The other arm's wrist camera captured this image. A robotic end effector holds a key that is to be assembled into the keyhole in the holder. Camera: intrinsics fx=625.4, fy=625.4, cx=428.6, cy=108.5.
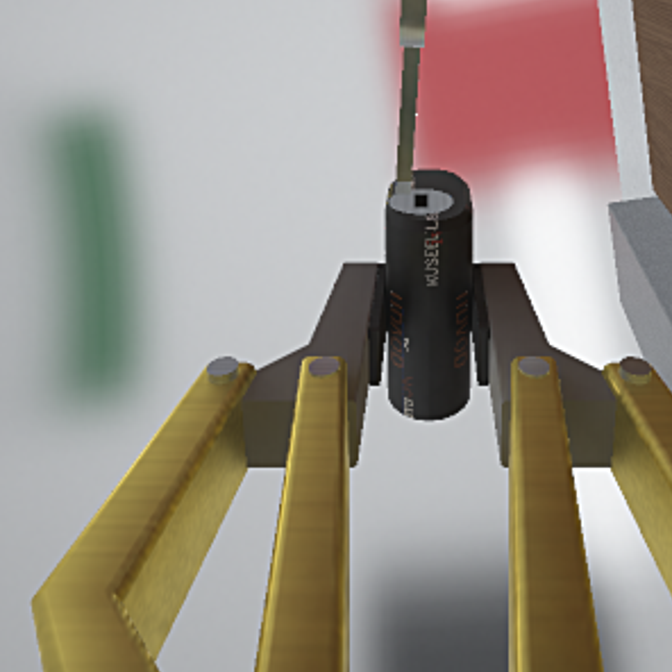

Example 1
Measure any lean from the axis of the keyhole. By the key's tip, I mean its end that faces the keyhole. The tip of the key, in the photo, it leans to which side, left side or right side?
left
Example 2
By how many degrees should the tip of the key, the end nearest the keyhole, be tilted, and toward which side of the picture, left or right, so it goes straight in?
4° to the right
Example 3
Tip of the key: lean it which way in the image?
Right
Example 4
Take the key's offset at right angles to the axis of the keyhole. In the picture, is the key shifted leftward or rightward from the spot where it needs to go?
It's shifted leftward.
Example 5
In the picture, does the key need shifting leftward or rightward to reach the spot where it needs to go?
It needs shifting rightward.
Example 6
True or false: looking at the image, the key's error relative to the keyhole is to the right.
False
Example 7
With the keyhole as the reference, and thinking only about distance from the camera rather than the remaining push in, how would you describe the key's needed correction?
Further from the camera
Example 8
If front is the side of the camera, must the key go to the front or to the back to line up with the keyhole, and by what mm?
To the back, 20 mm.
